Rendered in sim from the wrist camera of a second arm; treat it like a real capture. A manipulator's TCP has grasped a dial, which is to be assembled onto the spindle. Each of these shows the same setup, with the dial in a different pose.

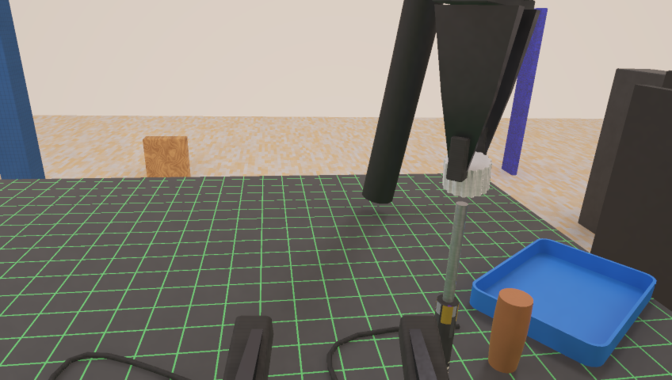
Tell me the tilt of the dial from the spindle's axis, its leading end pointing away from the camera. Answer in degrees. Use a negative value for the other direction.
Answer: 11

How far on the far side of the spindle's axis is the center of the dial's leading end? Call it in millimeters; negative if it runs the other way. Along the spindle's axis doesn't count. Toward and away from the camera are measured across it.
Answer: 1.2

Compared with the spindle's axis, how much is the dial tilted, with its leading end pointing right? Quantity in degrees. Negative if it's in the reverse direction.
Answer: 3
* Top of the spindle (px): (462, 203)

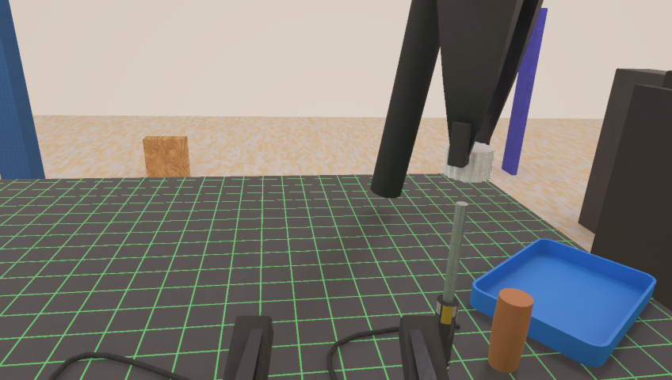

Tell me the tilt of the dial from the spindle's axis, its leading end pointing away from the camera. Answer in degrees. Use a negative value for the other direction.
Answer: 0

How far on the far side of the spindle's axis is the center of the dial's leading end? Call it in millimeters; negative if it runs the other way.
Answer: 0.0

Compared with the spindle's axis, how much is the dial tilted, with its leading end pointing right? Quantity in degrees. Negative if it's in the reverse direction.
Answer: 0
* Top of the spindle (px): (462, 203)

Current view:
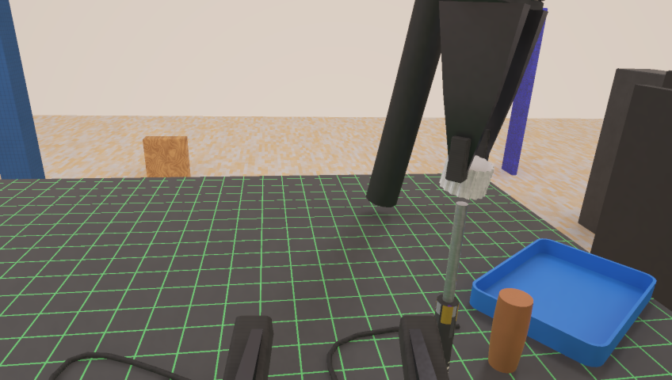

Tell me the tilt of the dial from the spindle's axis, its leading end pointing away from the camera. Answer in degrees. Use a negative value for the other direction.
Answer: 4

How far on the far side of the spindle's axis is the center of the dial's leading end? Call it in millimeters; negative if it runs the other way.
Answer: -5.1

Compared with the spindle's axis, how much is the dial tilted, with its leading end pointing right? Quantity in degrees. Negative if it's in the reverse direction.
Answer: -9
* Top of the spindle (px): (462, 203)
